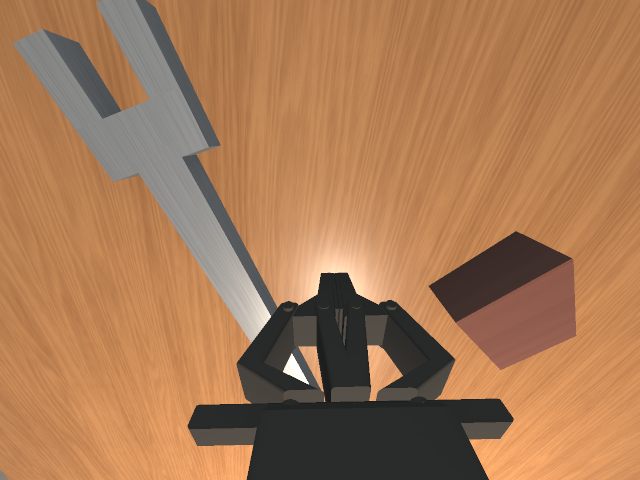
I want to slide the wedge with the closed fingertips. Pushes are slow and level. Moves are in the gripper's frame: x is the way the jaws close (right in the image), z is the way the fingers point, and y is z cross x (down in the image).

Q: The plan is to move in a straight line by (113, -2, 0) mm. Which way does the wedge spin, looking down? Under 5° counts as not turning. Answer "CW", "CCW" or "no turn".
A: CW
